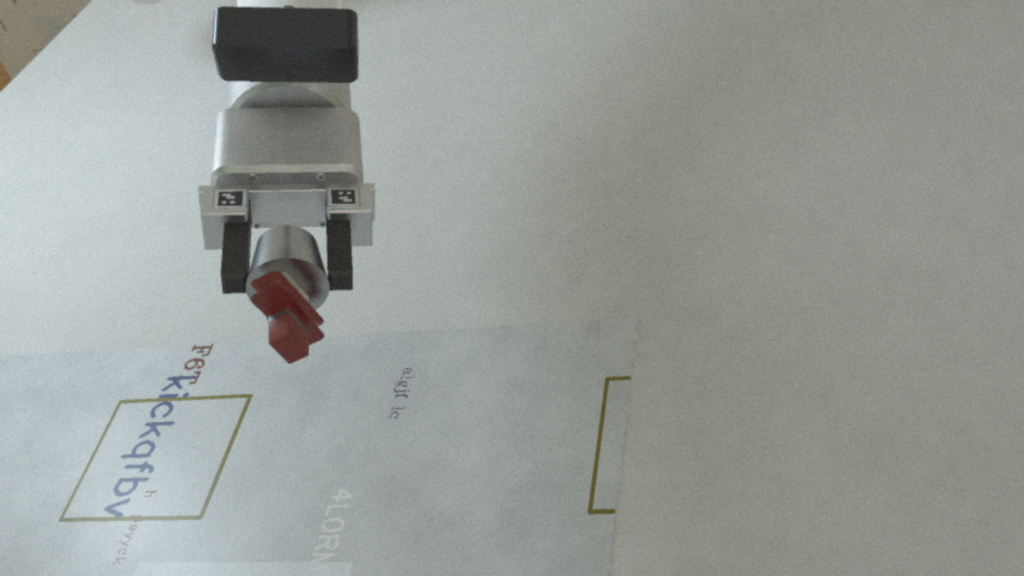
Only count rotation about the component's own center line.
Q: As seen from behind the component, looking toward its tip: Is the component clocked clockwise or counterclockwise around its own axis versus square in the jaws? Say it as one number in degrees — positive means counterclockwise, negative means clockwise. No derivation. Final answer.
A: -30
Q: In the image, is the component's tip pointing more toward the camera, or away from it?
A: Toward
